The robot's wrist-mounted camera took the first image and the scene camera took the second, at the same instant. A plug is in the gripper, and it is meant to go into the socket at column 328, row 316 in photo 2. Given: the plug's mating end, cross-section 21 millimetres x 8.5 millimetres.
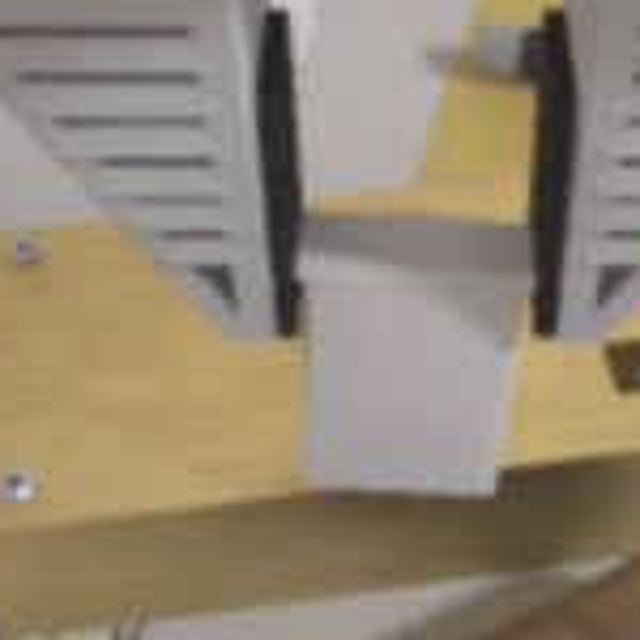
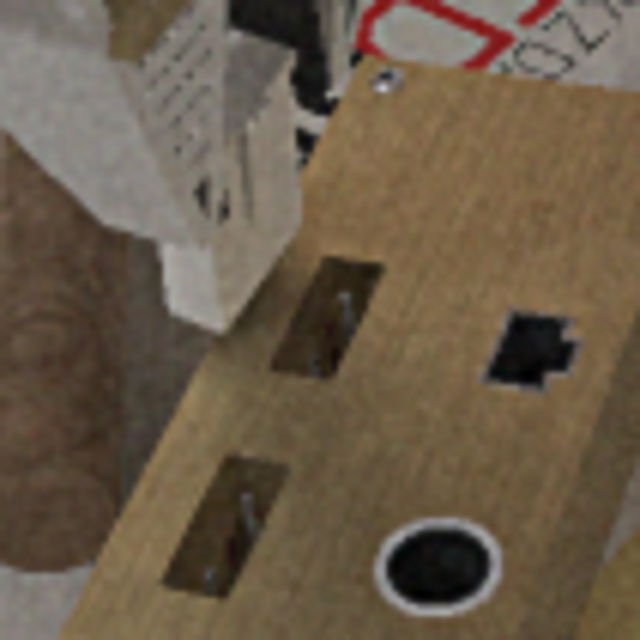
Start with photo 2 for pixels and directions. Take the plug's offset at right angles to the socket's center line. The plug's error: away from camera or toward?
Away from the camera.
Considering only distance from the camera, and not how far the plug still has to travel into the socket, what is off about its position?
It is too far from the camera
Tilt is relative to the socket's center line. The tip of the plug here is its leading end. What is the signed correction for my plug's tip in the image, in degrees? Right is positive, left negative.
3°
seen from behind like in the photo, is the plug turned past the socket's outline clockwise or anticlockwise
clockwise
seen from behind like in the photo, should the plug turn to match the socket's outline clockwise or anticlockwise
anticlockwise
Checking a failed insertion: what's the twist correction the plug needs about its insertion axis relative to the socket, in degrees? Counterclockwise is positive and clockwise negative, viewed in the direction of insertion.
9°
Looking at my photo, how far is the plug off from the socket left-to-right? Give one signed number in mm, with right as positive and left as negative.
-10.3 mm
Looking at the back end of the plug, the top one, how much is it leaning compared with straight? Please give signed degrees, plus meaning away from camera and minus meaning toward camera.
-7°
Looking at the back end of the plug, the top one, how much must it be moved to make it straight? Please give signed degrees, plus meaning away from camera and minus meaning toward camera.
+7°
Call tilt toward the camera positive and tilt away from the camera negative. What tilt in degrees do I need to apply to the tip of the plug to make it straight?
+7°
